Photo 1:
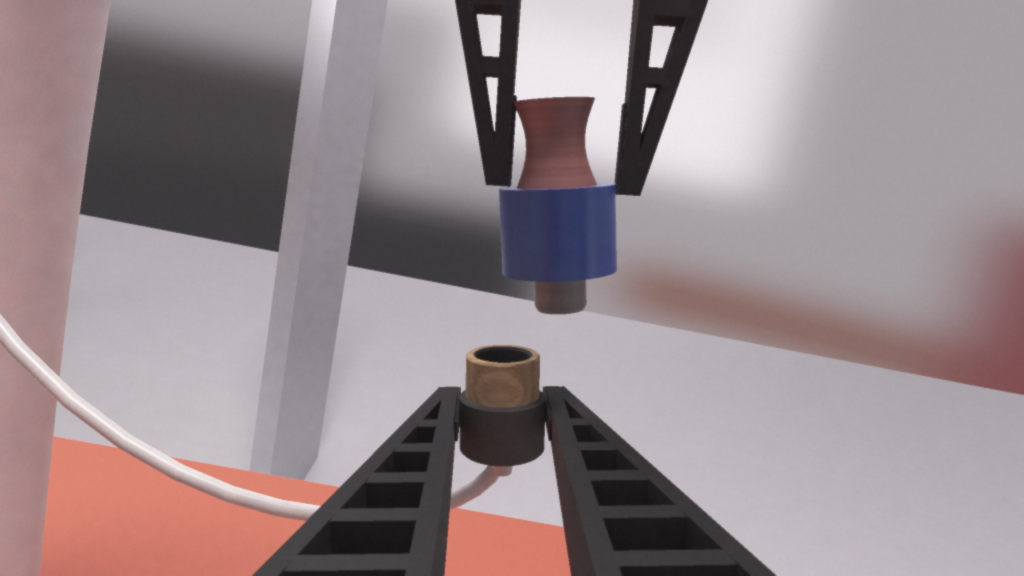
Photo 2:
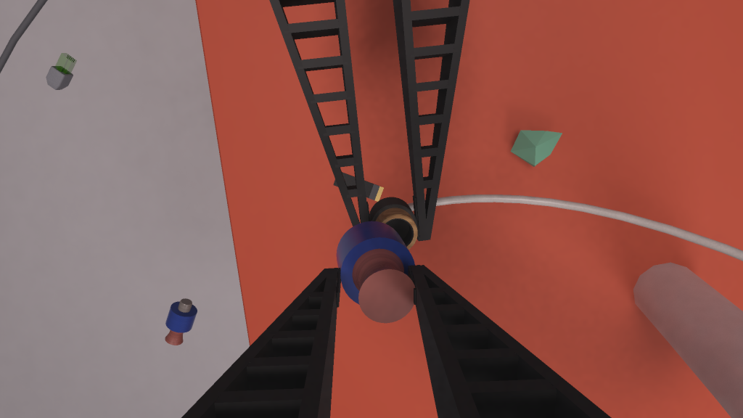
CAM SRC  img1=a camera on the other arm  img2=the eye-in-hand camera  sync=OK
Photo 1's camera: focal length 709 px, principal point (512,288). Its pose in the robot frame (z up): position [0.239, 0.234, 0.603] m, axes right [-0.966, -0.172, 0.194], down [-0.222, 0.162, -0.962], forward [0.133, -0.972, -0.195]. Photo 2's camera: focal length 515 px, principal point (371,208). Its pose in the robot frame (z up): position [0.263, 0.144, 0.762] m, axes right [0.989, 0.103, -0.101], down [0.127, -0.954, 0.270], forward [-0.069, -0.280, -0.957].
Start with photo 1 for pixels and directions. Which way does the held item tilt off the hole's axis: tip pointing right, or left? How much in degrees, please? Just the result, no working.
Right, 3 degrees

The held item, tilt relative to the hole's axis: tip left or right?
Right

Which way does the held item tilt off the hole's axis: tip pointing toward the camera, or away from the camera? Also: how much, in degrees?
0 degrees

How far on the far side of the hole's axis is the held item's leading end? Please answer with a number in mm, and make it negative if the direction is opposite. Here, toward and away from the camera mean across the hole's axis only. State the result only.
0.5
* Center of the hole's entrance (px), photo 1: (503,354)
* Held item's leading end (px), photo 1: (560,309)
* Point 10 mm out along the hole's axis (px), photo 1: (503,313)
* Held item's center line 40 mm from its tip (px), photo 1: (555,135)
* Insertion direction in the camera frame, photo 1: [-0.01, 0.98, 0.19]
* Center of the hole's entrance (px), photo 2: (397,234)
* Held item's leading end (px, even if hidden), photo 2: (367,246)
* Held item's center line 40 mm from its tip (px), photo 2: (383,286)
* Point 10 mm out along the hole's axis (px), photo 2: (400,242)
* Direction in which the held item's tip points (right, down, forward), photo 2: [-0.14, -0.26, 0.96]
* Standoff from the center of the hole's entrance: 11.1 mm
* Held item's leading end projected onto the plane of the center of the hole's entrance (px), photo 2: (365,237)
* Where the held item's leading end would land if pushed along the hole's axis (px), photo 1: (559,354)

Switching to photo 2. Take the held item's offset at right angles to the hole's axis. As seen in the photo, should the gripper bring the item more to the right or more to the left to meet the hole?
It should bring it more to the right.

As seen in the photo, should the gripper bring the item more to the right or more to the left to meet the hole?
It should bring it more to the right.
